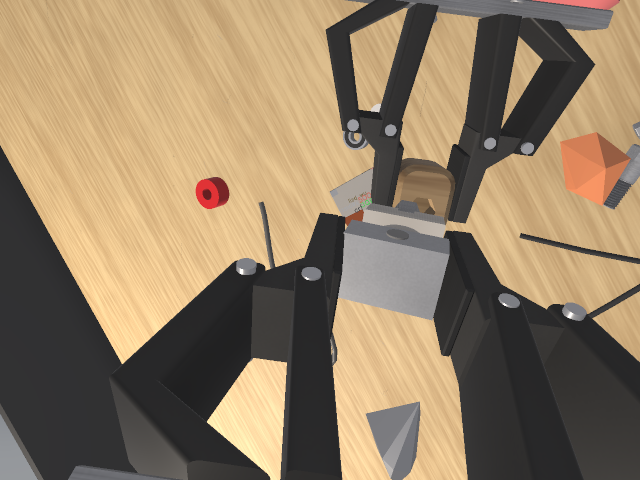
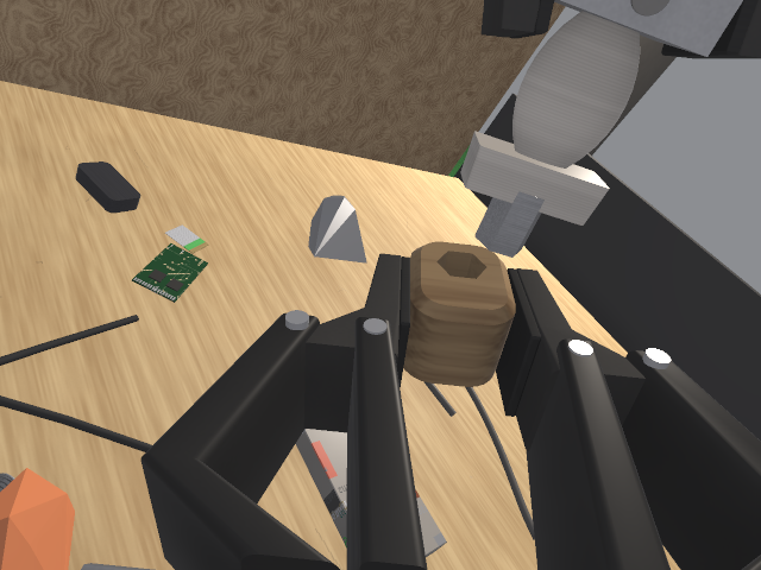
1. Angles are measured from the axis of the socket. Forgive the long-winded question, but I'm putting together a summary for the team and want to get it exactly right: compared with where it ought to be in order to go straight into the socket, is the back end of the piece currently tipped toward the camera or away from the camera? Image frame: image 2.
Away
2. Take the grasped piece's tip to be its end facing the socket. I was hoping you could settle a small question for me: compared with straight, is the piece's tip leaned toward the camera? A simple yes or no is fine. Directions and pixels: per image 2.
Yes
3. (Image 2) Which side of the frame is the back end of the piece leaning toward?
Right
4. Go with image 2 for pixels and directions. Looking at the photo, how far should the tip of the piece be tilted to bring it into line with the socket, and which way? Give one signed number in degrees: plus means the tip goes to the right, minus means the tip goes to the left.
11°
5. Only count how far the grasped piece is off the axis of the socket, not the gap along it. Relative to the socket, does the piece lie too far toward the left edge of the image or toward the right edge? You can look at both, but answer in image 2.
It lies too far toward the right edge.
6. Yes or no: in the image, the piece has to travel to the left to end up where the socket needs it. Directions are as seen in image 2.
Yes
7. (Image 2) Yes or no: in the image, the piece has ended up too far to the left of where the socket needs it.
No
